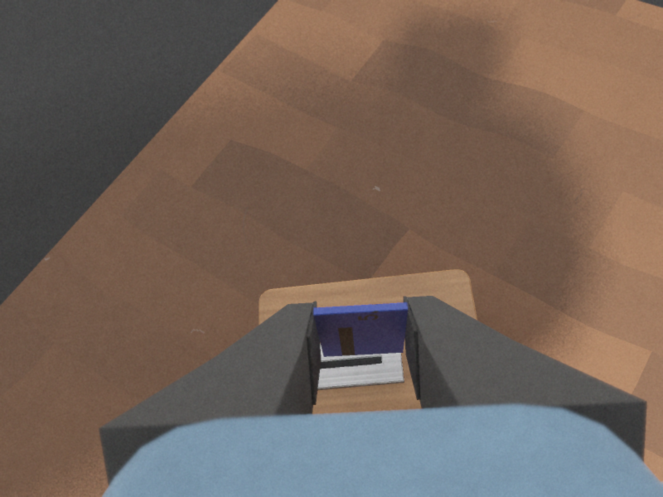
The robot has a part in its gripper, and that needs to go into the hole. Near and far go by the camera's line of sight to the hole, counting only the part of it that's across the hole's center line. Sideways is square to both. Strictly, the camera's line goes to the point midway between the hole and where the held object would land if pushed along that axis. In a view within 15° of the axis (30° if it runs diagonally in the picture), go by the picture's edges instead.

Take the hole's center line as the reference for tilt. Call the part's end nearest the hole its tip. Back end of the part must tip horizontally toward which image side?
Left
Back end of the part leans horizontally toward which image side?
Right
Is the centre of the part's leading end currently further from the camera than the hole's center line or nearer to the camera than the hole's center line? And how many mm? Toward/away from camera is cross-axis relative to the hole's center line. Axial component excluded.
Nearer, 6.6 mm
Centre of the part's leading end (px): (363, 351)
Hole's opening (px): (346, 362)
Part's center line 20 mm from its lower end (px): (361, 326)
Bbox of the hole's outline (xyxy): [312, 356, 381, 369]
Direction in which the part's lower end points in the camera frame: [0.07, 0.50, 0.86]
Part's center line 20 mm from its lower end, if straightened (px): (355, 331)
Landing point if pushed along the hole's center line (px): (370, 373)
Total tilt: 6°
